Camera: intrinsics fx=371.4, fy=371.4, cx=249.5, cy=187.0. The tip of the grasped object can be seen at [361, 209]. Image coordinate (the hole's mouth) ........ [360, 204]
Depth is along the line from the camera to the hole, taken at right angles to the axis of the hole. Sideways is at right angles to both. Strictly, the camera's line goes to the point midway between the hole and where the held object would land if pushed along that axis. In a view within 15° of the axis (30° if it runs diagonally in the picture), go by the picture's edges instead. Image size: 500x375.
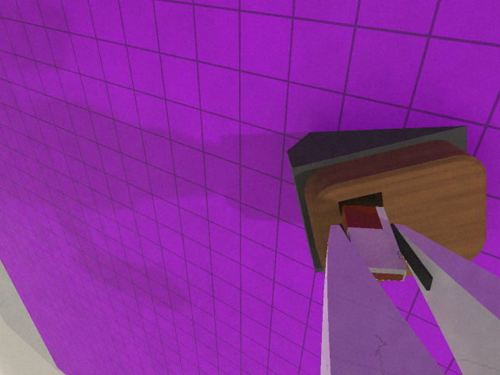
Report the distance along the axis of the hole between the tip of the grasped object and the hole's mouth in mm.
2.4 mm
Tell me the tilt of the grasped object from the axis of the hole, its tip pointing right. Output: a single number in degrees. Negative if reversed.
9.0
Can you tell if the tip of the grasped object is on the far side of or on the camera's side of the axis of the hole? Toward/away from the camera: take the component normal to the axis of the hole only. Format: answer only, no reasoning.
Far side
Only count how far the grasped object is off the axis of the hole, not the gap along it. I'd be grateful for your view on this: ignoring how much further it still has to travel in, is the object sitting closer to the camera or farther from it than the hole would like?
farther
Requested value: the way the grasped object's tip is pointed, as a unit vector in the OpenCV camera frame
[0.10, -0.51, 0.85]
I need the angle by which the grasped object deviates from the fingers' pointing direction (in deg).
9.5
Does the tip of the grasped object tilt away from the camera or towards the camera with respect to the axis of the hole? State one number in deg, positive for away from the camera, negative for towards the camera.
-1.8
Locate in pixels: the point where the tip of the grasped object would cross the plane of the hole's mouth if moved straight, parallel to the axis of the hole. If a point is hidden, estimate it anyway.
[360, 206]
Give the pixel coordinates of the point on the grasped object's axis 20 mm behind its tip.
[371, 245]
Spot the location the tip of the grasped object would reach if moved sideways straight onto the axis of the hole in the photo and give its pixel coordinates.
[362, 207]
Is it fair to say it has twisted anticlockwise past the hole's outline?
No
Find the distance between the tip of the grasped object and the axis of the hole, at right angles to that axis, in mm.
1.1
